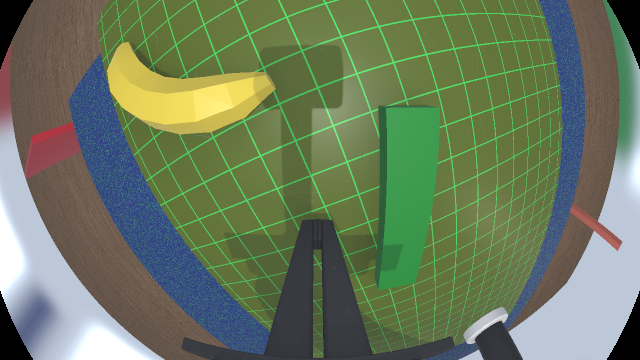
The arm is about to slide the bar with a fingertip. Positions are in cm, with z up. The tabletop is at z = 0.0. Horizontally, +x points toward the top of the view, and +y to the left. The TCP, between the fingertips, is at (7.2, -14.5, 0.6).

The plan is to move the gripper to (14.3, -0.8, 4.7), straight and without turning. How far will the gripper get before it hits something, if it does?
All the way
